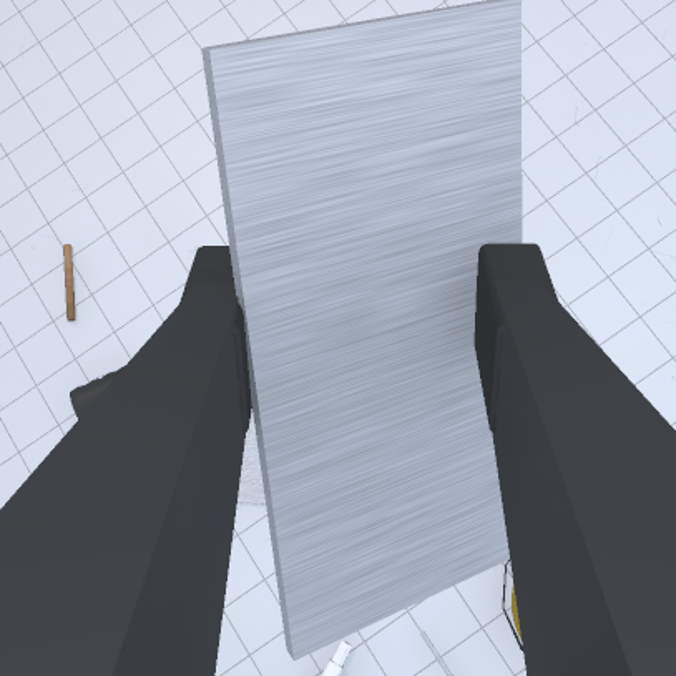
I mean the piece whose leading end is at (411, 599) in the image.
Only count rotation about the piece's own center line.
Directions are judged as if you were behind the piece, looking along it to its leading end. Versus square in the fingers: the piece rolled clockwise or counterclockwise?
counterclockwise
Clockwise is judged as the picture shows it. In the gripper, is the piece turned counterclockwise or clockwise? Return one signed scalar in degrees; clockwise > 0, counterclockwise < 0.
-30
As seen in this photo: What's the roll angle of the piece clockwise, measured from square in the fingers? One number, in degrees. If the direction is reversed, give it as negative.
-30
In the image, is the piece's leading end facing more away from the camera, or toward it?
away
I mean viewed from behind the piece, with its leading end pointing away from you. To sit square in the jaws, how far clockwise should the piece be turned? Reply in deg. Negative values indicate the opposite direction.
30
